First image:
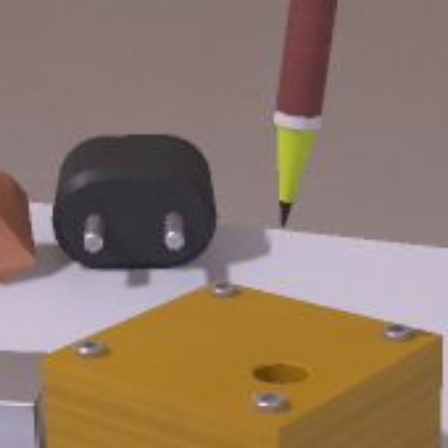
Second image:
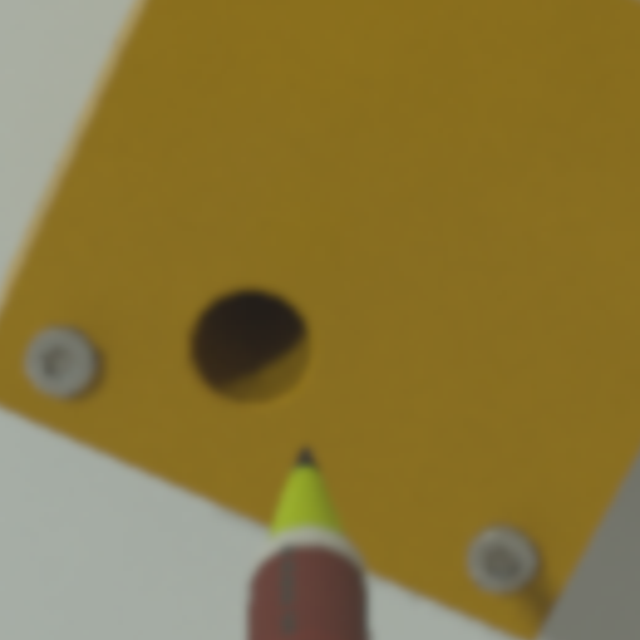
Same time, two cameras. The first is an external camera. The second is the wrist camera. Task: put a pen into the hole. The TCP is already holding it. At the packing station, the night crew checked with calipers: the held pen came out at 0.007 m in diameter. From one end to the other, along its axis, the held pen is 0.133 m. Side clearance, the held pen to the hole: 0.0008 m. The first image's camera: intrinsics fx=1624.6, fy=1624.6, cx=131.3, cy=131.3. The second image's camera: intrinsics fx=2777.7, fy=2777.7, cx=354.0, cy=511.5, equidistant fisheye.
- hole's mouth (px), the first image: (281, 372)
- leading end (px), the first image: (282, 225)
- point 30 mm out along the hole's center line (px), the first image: (280, 187)
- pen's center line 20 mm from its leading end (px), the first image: (299, 101)
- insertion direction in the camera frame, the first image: [0.03, 0.97, 0.24]
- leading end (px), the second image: (305, 451)
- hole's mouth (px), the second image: (252, 349)
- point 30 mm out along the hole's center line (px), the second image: (245, 494)
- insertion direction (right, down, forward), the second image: [-0.02, -0.35, 0.94]
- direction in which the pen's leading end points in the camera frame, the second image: [-0.02, -0.48, 0.88]
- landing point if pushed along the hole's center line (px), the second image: (304, 345)
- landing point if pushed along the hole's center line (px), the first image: (283, 363)

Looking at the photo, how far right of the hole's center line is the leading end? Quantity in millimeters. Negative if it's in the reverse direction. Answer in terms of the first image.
0.4

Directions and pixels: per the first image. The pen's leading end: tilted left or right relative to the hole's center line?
left

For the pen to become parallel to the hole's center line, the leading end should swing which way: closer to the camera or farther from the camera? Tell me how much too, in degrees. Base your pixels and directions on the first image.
1 degree closer

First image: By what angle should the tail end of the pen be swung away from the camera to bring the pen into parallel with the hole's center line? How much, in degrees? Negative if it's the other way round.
1

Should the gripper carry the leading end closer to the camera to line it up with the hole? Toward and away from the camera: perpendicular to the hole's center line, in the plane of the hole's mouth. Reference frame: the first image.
yes

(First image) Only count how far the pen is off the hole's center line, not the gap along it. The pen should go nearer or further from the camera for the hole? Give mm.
Nearer, 3.7 mm.
